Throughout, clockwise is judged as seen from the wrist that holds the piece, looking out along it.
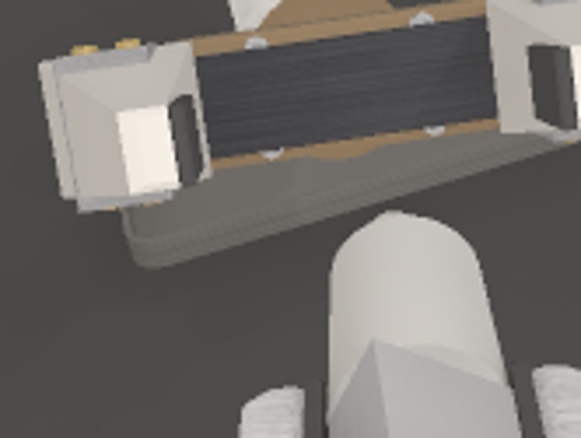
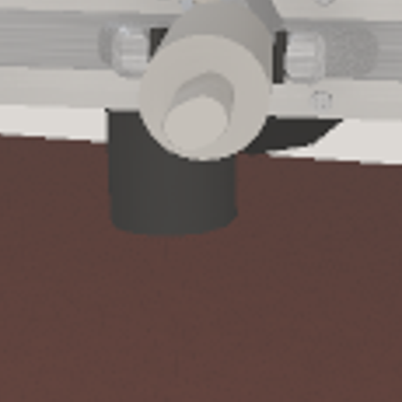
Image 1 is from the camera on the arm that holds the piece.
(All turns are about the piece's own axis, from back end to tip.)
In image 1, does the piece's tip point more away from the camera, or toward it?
Away
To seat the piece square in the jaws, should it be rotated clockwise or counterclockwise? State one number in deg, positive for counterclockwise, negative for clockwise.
29
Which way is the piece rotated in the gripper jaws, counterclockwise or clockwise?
Clockwise
